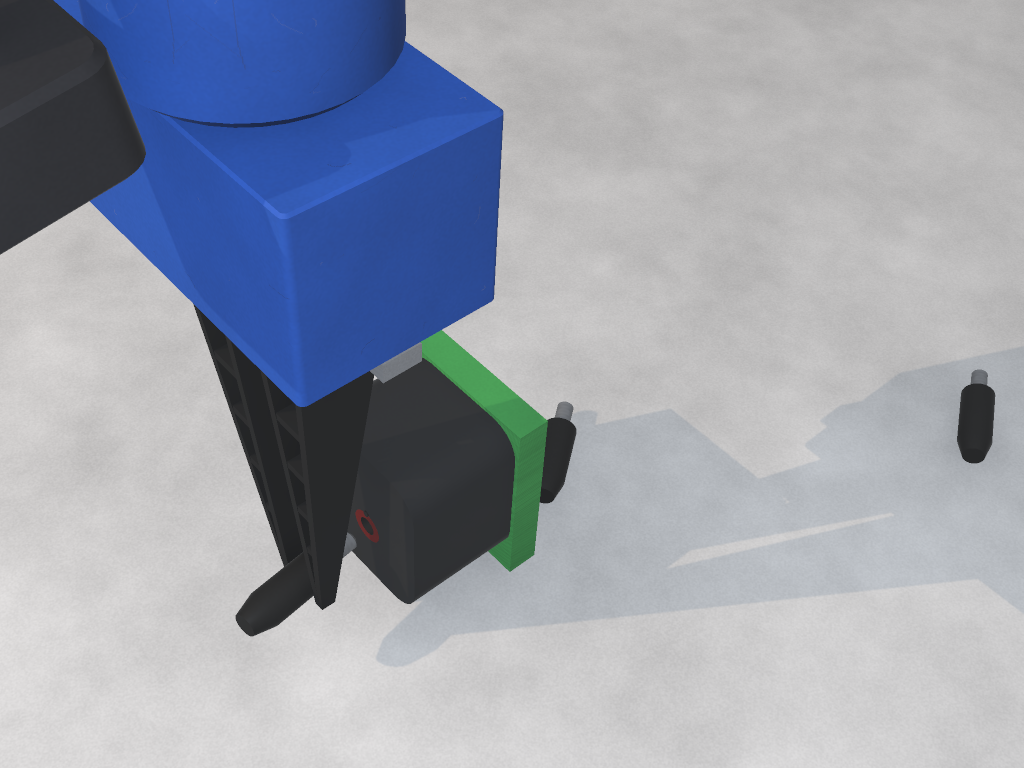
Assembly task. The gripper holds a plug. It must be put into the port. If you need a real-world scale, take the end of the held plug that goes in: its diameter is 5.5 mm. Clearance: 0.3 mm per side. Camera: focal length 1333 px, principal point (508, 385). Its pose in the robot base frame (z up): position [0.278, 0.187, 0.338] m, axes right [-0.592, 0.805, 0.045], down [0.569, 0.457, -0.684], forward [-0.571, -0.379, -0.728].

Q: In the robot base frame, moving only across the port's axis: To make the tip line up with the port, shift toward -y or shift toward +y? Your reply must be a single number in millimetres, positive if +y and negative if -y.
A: -0.7

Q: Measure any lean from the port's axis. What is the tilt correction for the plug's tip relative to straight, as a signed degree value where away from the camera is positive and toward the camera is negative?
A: -6°

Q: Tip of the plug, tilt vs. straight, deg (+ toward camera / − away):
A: -6°

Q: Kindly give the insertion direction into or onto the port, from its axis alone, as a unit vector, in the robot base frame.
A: [-0.98, 0.21, 0.00]

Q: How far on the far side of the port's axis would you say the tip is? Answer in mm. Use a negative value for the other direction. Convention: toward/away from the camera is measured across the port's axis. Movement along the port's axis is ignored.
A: -0.4

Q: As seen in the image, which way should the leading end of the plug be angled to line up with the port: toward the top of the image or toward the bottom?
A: bottom
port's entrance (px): (367, 525)
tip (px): (351, 538)
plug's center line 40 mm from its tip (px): (245, 625)
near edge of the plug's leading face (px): (354, 536)
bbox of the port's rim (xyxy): [360, 516, 373, 534]
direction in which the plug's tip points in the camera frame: [0.65, -0.52, 0.56]

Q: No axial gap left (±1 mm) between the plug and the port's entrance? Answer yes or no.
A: no
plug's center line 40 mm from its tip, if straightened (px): (232, 614)
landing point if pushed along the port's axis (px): (368, 527)
